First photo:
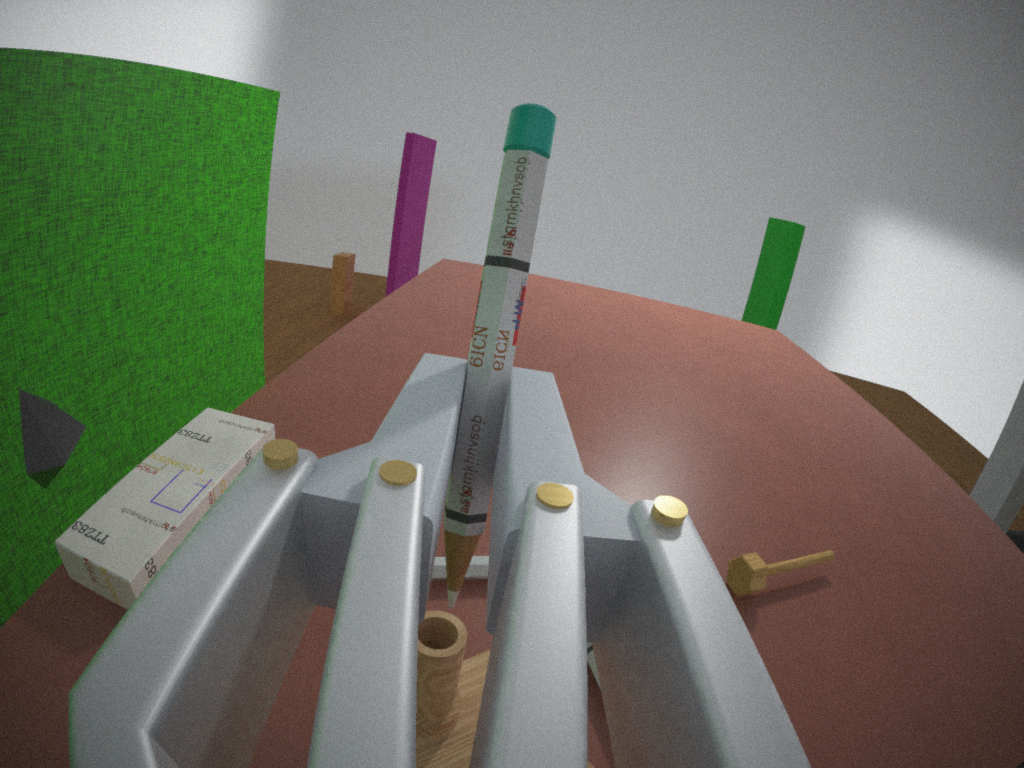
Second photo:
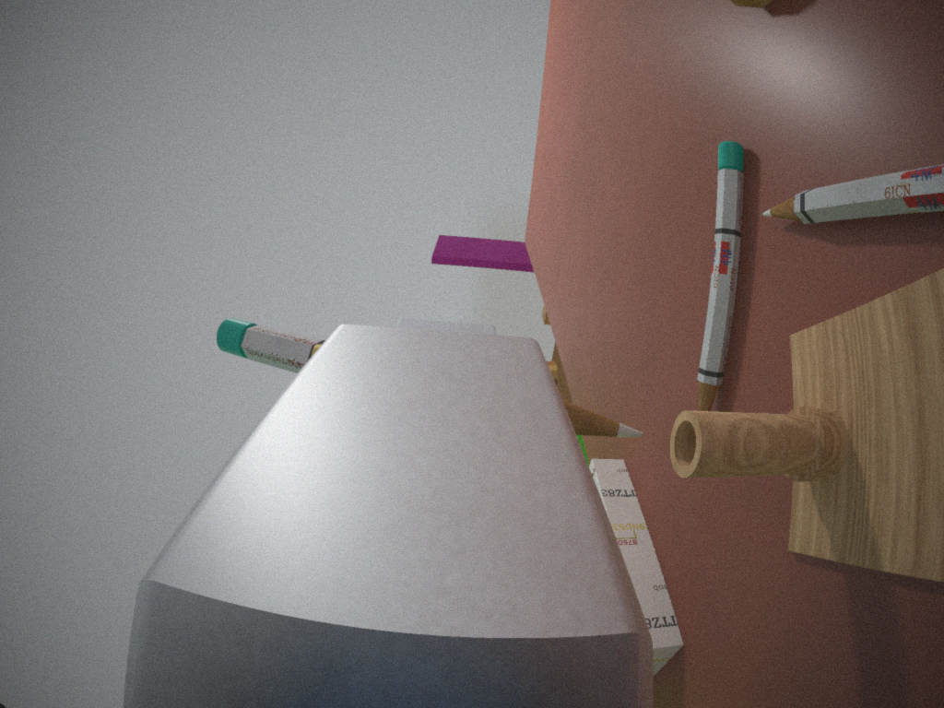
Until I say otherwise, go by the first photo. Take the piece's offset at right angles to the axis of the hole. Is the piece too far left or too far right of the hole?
right
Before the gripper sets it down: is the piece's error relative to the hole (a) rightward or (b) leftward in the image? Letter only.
a
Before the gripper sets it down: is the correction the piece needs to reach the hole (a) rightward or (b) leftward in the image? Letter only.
b
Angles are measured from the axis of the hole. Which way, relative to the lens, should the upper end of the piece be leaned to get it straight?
Toward the lens
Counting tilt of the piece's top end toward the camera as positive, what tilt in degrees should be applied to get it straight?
17.0°
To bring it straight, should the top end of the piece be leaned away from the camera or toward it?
Lean it 17.0 degrees toward the camera.
